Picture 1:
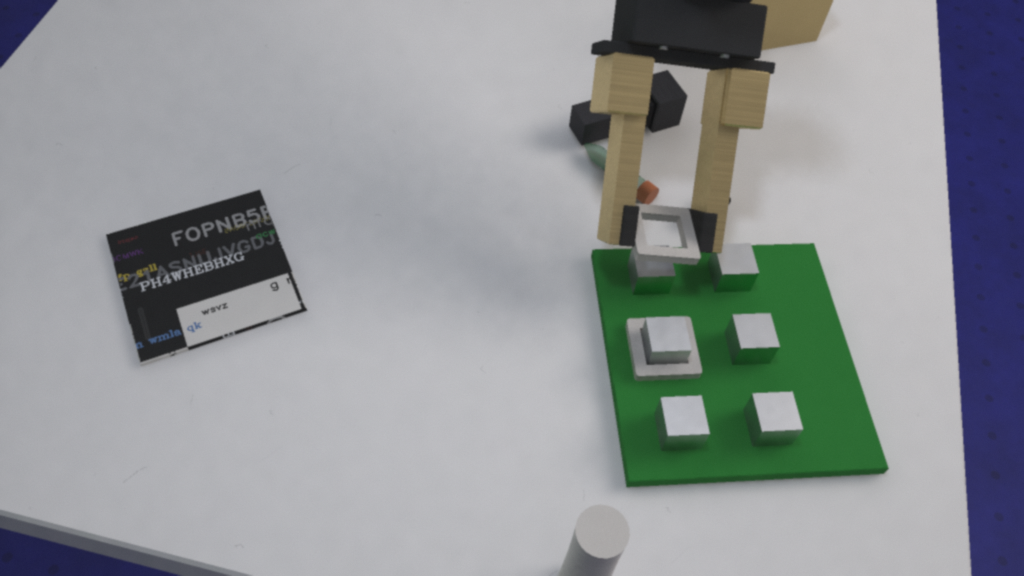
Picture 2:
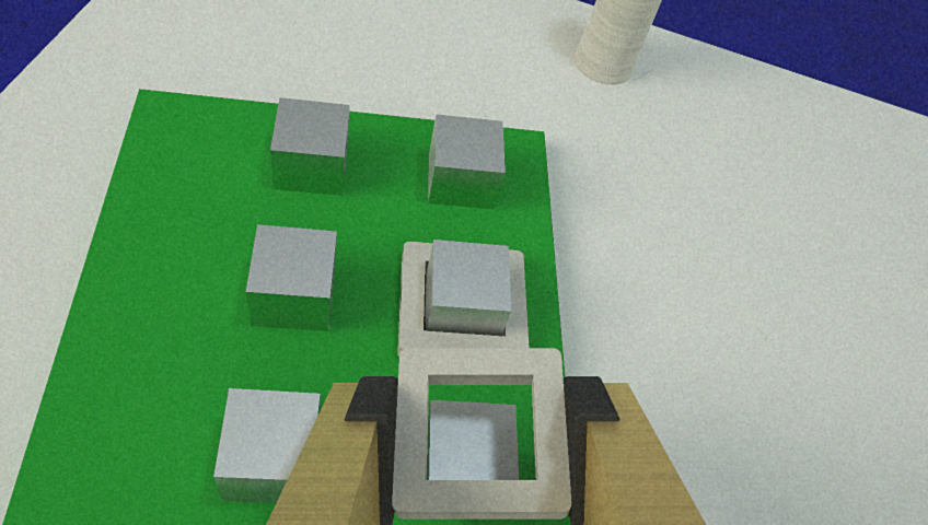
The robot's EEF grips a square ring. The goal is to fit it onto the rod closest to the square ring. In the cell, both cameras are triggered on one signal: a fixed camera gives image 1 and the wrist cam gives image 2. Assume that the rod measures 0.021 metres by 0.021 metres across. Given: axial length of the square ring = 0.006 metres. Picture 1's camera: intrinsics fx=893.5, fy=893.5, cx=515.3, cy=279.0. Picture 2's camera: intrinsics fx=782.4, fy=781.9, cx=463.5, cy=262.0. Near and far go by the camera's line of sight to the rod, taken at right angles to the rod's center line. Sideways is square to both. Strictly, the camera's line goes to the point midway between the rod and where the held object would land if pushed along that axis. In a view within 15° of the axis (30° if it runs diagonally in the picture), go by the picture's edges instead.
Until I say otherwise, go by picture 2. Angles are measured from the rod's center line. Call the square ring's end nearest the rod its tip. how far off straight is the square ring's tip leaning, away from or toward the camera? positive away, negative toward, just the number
+5.5°

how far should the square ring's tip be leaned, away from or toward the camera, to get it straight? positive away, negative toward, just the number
-5.5°

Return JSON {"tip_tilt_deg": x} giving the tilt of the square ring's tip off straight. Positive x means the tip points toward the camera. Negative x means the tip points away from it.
{"tip_tilt_deg": -5.5}

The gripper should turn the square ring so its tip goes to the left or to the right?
So the tip goes to the left.

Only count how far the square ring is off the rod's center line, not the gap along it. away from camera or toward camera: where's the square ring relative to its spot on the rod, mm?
toward camera, 4.3 mm

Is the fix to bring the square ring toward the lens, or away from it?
Away from the lens, 4.3 mm.
